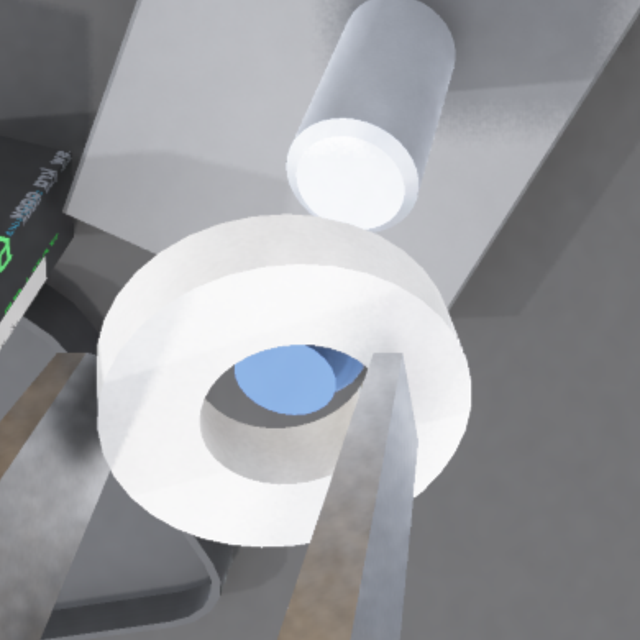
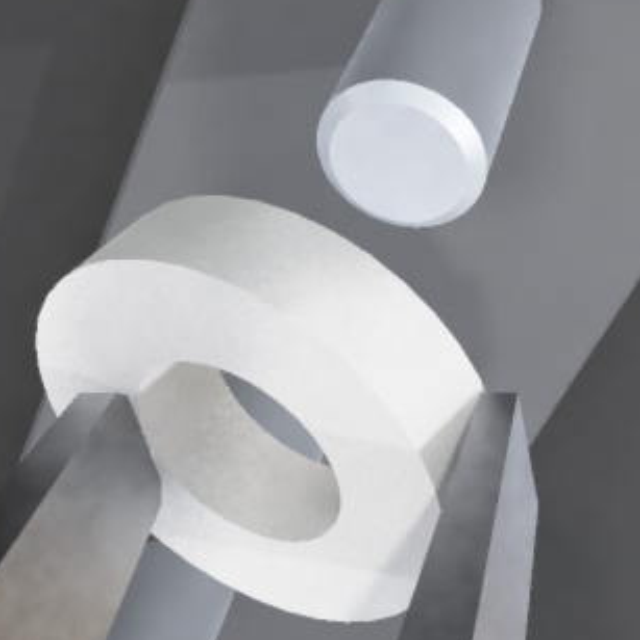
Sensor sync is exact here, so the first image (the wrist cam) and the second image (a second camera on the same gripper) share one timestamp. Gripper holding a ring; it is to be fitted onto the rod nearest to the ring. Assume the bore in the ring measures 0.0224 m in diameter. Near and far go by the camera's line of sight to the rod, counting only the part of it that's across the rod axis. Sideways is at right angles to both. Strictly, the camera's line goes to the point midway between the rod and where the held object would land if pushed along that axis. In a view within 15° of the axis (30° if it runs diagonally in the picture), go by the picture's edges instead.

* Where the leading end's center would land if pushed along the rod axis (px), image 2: (401, 163)
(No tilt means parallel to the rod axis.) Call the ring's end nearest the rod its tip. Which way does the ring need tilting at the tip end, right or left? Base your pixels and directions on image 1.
Right
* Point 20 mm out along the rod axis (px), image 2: (361, 253)
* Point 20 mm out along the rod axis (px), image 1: (324, 255)
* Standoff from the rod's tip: 0.0446 m
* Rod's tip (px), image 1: (350, 184)
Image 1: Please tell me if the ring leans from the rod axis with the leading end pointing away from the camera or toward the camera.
Away
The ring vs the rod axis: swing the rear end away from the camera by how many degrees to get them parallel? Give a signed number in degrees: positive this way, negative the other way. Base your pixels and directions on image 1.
9
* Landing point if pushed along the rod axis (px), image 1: (348, 185)
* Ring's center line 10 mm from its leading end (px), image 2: (248, 445)
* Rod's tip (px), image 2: (398, 164)
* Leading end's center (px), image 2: (308, 385)
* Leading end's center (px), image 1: (283, 362)
